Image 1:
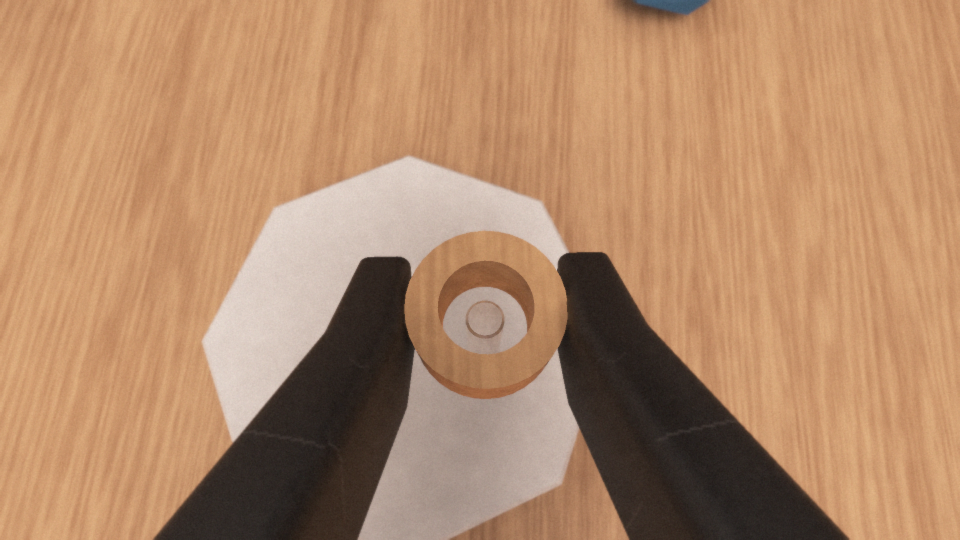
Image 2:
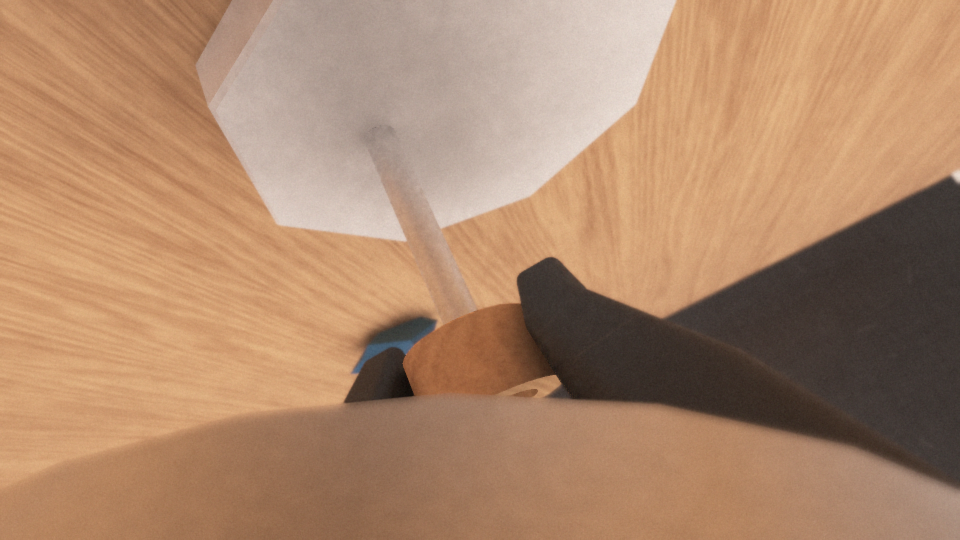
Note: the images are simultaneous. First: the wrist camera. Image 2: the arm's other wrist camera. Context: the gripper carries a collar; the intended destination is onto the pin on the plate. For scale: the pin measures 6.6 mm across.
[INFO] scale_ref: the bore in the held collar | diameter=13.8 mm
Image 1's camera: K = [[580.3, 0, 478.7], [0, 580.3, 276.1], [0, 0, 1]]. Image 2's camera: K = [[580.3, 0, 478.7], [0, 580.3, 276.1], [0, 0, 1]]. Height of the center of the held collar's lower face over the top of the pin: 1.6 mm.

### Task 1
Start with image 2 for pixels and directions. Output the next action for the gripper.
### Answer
It's lined up and straight, so slide it straight on.
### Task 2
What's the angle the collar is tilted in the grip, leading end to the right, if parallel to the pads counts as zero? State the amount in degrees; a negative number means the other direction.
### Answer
+1
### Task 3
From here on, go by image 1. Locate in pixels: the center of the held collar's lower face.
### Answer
(484, 327)
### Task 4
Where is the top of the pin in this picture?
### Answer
(485, 318)
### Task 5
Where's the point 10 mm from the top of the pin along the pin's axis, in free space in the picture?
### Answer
(486, 302)
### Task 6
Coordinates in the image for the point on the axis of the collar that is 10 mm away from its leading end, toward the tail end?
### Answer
(485, 311)
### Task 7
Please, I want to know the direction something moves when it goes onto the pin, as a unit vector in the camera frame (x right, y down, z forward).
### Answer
[0.00, 0.31, 0.95]
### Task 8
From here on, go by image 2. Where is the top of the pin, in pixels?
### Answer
(467, 331)
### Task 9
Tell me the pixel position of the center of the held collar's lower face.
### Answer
(467, 337)
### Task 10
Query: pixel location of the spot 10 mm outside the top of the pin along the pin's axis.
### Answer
(490, 384)
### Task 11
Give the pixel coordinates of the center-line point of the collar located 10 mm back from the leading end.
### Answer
(491, 392)
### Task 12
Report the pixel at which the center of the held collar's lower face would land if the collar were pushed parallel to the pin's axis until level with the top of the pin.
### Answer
(463, 329)
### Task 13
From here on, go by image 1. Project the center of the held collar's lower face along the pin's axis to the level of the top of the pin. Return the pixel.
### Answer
(484, 329)
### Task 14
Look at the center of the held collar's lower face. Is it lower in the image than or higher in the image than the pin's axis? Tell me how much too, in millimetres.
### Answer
lower, 1.8 mm
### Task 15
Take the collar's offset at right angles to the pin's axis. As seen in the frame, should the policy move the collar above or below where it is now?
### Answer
Above
